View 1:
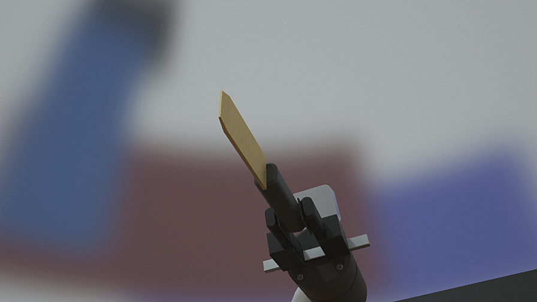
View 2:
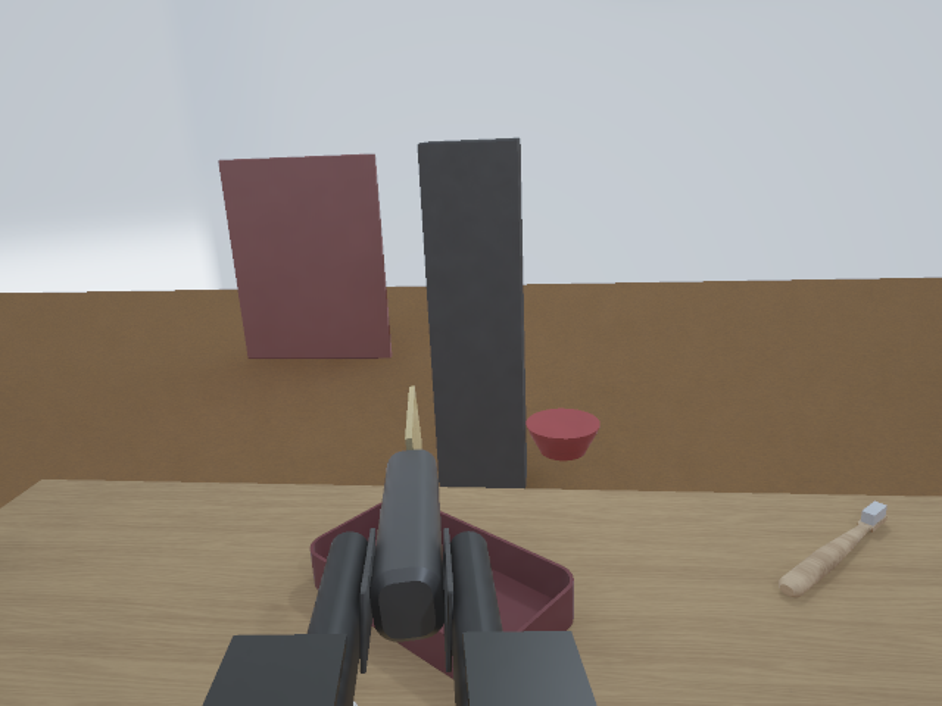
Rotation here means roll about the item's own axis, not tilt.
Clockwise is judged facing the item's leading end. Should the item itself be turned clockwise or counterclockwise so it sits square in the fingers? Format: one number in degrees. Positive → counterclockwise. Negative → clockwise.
8
